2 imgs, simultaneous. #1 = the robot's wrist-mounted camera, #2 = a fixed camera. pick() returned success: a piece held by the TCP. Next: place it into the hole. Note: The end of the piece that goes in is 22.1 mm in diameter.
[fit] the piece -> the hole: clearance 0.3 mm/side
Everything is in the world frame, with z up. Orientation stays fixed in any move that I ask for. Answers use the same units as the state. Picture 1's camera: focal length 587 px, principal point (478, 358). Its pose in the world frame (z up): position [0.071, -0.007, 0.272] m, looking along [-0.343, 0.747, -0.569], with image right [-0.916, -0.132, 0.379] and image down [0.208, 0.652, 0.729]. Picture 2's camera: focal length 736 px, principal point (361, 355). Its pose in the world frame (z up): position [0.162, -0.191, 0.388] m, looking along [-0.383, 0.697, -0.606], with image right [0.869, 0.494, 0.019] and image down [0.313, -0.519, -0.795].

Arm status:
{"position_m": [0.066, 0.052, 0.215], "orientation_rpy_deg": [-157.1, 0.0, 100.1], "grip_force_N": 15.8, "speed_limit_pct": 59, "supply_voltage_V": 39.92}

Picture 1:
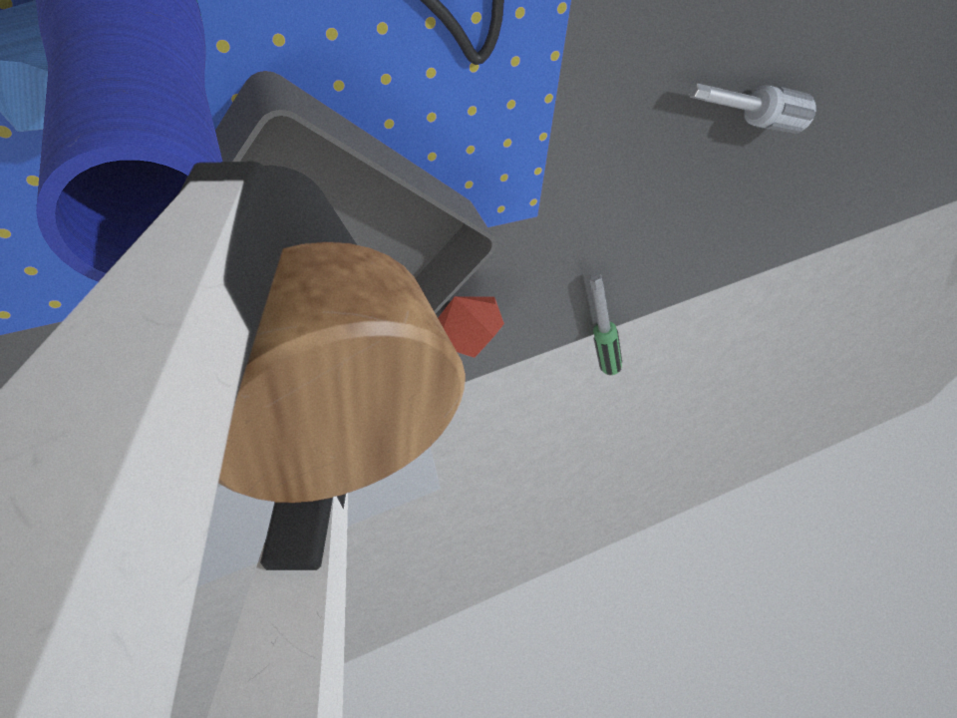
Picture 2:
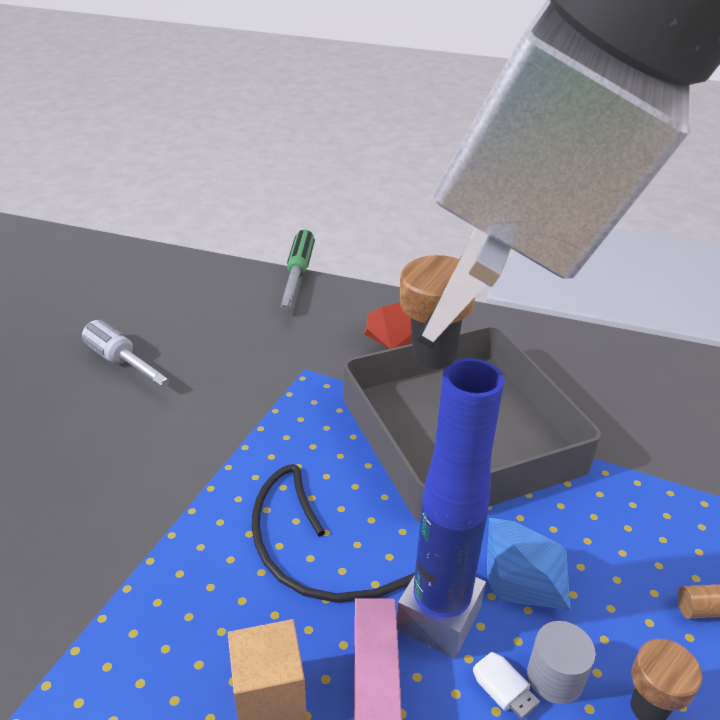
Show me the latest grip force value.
15.8 N

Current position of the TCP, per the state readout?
[0.066, 0.052, 0.215]

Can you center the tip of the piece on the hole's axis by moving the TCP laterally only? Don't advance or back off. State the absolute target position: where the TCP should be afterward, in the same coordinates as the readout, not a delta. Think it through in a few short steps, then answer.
Now at [0.066, 0.052, 0.215]
Move by [0.018, 0.003, 0.000]
x: 0.066 + 0.018 = 0.084
y: 0.052 + 0.003 = 0.055
z: 0.215 + 0.000 = 0.215
Final answer: [0.084, 0.055, 0.215]
